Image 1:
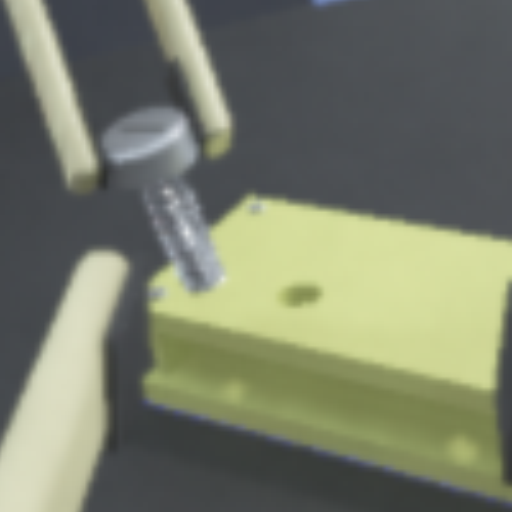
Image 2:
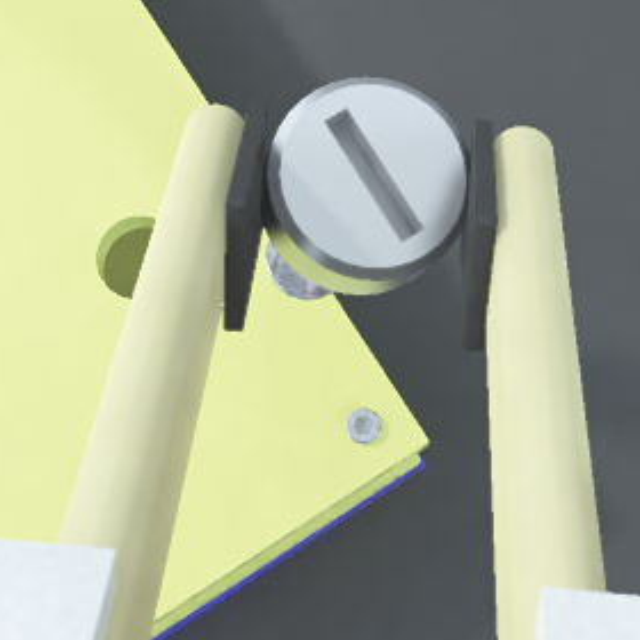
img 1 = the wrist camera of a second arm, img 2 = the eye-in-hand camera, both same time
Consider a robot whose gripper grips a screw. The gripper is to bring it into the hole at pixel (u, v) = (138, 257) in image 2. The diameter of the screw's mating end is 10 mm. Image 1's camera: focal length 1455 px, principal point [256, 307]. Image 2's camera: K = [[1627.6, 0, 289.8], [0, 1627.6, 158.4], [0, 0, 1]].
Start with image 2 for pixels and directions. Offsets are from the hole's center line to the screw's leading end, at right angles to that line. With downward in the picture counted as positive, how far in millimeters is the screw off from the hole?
+2.6 mm
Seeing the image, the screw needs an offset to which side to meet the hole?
The left
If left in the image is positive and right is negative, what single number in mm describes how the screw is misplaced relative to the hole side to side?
-20.4 mm
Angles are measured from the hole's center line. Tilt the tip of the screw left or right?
Right
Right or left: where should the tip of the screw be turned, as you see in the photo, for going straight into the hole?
right
